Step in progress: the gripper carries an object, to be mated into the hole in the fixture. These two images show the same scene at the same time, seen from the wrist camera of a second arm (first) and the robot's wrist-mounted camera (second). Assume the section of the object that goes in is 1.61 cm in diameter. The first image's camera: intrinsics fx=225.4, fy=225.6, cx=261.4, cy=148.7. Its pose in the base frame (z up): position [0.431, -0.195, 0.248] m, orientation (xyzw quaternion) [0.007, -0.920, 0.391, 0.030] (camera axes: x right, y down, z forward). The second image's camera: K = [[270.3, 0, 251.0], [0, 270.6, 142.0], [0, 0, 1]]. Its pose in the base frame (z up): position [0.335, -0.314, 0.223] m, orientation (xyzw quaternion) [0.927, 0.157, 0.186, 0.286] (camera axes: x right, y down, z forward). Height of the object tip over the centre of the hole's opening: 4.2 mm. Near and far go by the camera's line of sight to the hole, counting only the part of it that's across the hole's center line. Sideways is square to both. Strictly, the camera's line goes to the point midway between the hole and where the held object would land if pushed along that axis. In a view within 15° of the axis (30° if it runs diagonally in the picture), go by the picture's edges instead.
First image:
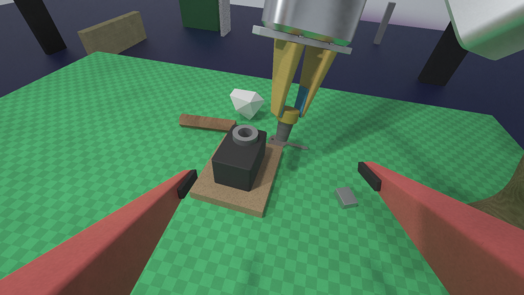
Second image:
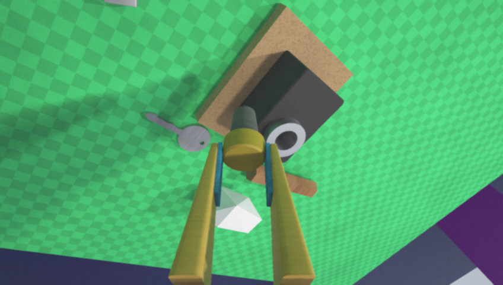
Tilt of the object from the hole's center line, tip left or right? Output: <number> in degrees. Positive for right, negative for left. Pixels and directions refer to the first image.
-7
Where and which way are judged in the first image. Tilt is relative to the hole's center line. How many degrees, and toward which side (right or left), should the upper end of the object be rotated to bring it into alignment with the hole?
7° to the left
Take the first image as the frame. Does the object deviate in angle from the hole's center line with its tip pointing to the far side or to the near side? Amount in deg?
near side, 16 degrees
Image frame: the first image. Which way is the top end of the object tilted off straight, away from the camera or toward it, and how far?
Away from the camera, 16 degrees
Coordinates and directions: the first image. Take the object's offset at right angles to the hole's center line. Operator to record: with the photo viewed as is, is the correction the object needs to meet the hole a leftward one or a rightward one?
Leftward
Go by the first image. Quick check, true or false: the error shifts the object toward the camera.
True
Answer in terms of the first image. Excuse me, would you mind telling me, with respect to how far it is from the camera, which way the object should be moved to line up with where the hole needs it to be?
Farther from the camera
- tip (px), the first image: [281, 139]
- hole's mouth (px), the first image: [245, 132]
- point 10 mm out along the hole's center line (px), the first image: [245, 125]
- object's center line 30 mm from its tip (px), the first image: [288, 113]
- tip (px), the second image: [244, 114]
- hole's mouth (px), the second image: [286, 140]
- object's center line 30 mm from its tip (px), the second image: [243, 153]
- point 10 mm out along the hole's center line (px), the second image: [291, 149]
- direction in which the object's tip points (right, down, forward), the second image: [-0.01, -0.75, 0.67]
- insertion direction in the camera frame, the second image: [-0.25, -0.59, 0.77]
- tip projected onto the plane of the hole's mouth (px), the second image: [242, 110]
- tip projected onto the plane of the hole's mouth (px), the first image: [280, 141]
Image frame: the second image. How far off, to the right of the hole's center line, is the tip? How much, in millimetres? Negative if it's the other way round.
-16
